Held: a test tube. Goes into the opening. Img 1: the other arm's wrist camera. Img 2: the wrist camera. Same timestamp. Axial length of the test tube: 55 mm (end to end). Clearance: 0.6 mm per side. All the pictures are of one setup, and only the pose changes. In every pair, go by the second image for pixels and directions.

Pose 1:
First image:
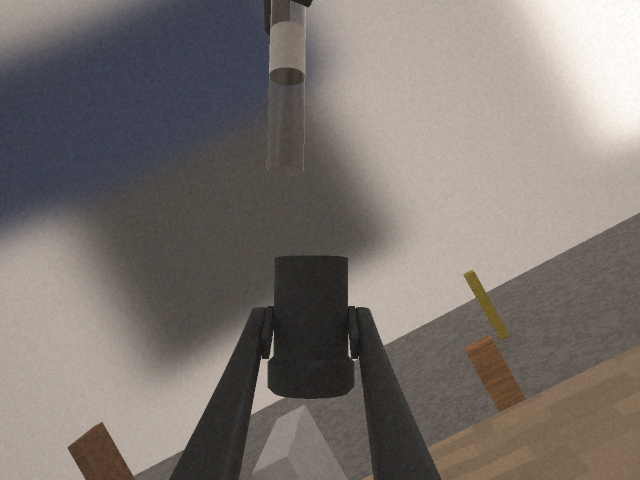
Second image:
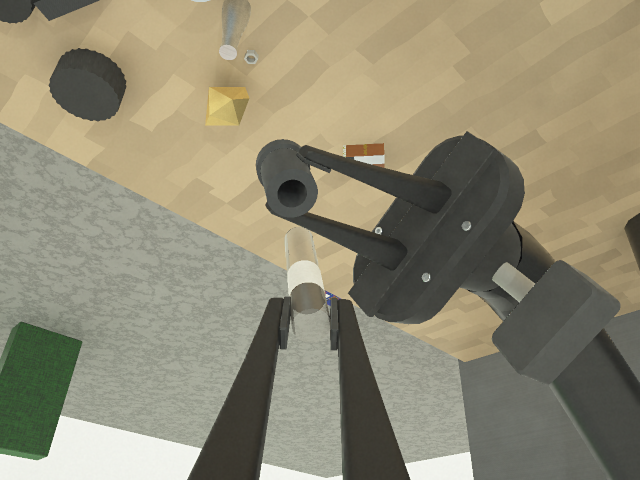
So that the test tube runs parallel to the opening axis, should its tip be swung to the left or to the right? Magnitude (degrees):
left, 4 deg

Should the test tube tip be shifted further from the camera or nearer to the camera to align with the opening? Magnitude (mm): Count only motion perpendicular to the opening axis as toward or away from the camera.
nearer, 7 mm

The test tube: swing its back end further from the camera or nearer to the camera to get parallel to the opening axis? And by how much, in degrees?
further, 5 deg
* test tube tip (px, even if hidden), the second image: [298, 238]
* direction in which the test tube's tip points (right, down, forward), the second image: [-0.10, -0.40, 0.91]

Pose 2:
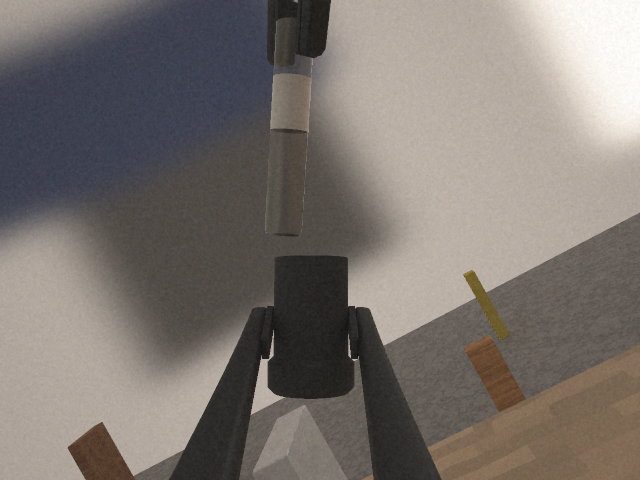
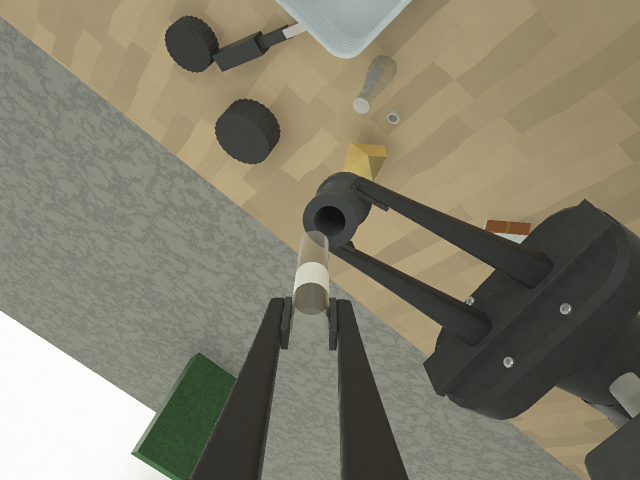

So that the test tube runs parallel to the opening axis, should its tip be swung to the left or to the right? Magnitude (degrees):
right, 11 deg

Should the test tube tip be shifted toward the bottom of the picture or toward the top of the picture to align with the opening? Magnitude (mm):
up, 6 mm

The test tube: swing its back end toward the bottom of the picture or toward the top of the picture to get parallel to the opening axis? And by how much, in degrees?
up, 3 deg
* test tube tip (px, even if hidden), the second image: [314, 242]
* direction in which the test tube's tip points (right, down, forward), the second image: [0.01, -0.37, 0.93]

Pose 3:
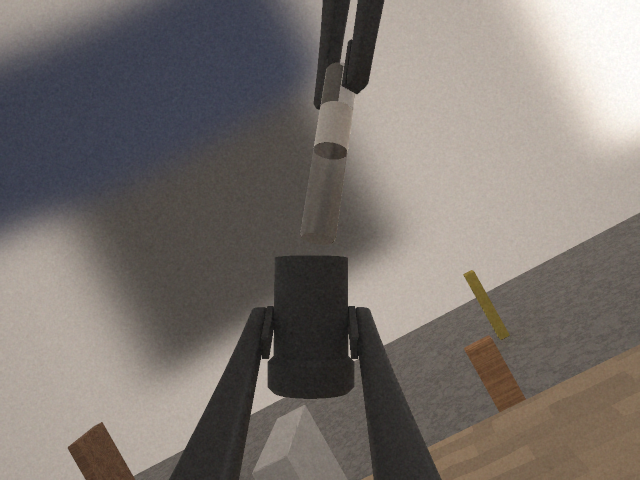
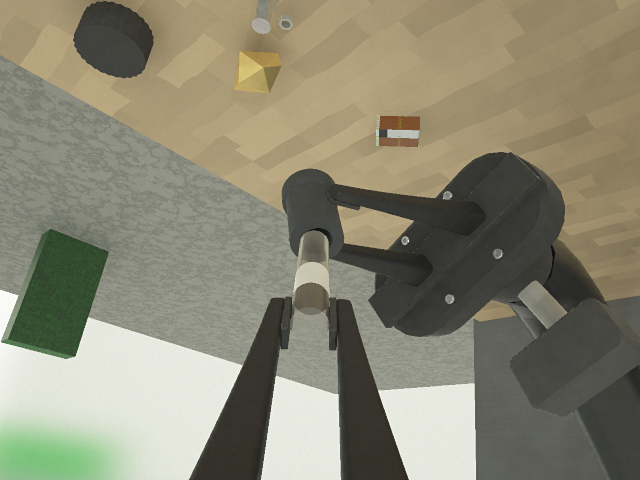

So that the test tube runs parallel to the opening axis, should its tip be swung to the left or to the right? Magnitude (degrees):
left, 4 deg

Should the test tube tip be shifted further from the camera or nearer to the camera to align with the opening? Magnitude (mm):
further, 3 mm

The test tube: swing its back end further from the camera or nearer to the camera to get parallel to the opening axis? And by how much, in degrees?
further, 15 deg
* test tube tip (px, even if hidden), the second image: [314, 242]
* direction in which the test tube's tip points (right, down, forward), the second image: [0.01, -0.37, 0.93]

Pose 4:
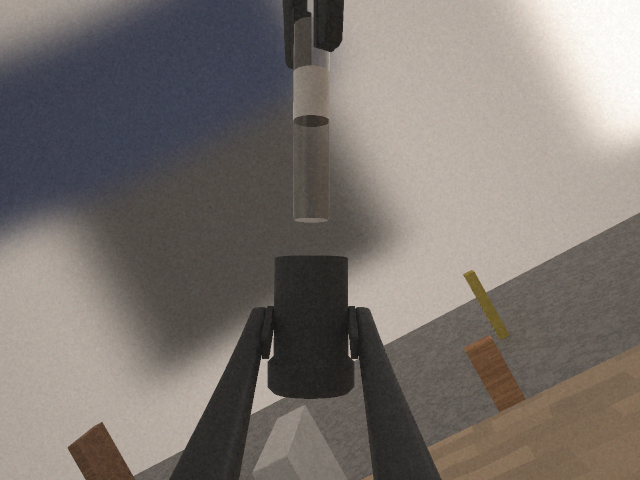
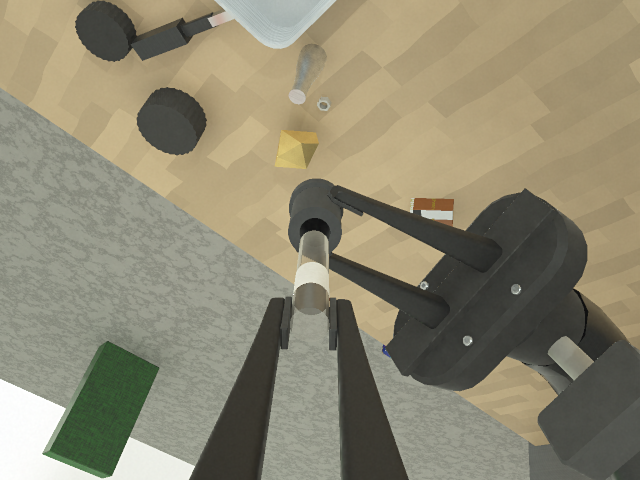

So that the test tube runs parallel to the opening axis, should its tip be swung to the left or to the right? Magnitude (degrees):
0 deg

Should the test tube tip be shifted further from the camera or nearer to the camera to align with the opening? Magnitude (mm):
0 mm

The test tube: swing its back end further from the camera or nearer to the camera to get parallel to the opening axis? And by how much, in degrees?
0 deg
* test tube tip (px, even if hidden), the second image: [314, 242]
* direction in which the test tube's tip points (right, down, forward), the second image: [0.01, -0.37, 0.93]

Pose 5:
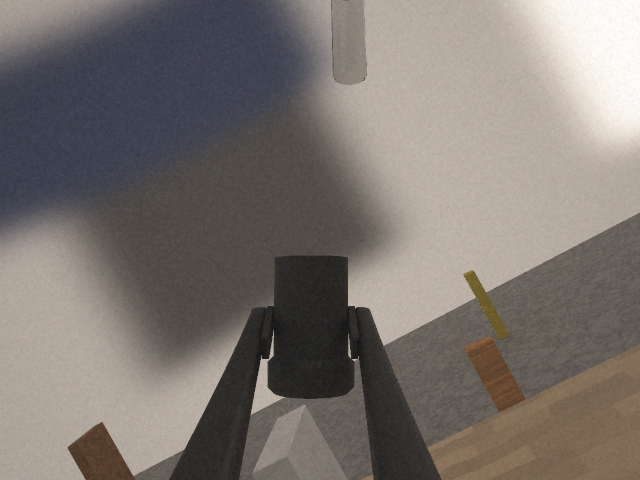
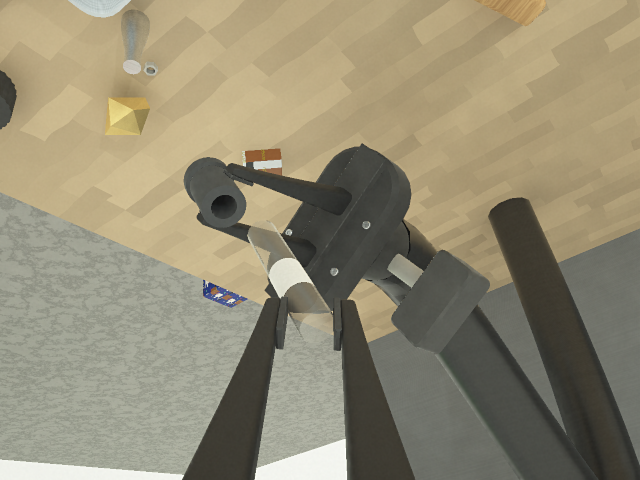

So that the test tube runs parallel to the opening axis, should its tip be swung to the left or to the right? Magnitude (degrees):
left, 2 deg

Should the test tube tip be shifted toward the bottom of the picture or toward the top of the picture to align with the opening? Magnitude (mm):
down, 13 mm

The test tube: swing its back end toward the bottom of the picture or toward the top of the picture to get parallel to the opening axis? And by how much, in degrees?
0 deg
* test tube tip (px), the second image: [261, 232]
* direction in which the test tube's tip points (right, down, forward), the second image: [-0.35, -0.45, 0.82]
